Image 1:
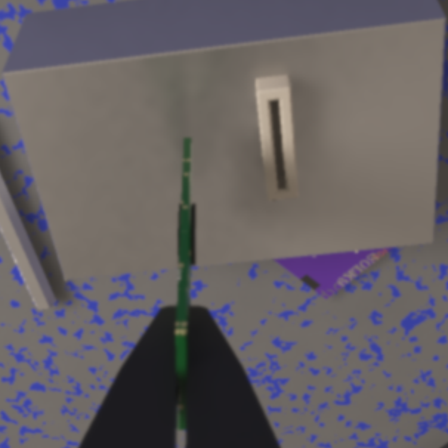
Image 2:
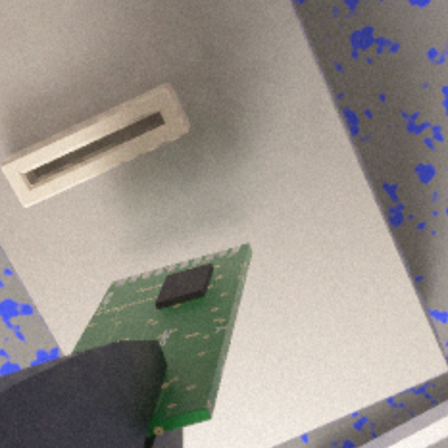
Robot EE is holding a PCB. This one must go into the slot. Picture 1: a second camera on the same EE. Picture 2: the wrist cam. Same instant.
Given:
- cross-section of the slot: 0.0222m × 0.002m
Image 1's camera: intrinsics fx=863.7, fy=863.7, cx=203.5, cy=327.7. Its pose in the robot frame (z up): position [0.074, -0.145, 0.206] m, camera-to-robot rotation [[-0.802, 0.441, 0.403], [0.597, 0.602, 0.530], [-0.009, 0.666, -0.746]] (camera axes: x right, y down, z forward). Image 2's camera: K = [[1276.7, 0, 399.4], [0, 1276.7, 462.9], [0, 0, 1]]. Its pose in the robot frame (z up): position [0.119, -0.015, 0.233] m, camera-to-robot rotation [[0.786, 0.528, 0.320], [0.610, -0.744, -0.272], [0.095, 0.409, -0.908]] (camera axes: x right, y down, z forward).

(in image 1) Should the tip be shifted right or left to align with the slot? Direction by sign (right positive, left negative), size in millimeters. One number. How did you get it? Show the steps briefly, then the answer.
Tip at (188, 182), slot at (278, 147)
Gap along the axis ≈ 3.3 mm
Pushed straight in, it lands at (188, 174)
Its miss has a component of 90.9 px left
Scale that way ≈ 4.53 px/mm
Offset = 90.9 / 4.53 = 20.1 mm
=> +20.1
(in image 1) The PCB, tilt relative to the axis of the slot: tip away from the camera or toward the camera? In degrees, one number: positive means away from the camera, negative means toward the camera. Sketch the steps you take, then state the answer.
If it were straight, the PCB would be seen about 32° from end-on
It's seen about 29° from end-on
Its back end leans 32 - 29 = 3° toward the camera, so its tip points away from the camera
=> +3
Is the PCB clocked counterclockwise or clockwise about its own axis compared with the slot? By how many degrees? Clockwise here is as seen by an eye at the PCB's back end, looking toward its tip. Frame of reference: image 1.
8° clockwise
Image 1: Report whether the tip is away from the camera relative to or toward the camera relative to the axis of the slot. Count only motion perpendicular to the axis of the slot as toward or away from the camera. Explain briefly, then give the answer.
Image 1: tip at (188, 182), slot at (278, 147)
Image 2: tip at (182, 266), slot at (94, 149)
Let g be the gap along the axis, d the offset away from image 1's camera, and s the offset to the right in image 1
s ≈ -20.1 mm
In image 1 it looks 4.9 mm out along the axis: 0.5 g + 0.86 d + 0.09 s = 4.9
In image 2 it looks 7.0 mm out along the axis: 0.22 g - 0.81 d - 0.55 s = 7.0
Solving: g = 3.3 mm, d = 5.9 mm
=> away
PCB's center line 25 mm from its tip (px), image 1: (186, 244)
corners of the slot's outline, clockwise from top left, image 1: (269, 101), (279, 100), (286, 190), (277, 191)
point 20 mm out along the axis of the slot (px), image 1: (284, 198)
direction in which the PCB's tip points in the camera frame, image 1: [0.00, -0.62, 0.78]
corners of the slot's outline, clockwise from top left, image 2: (23, 174), (158, 111), (165, 124), (30, 186)
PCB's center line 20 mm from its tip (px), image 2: (165, 307)
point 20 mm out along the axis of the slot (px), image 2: (75, 177)
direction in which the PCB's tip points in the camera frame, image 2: [-0.04, -0.42, 0.91]
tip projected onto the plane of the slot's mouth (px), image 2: (183, 261)
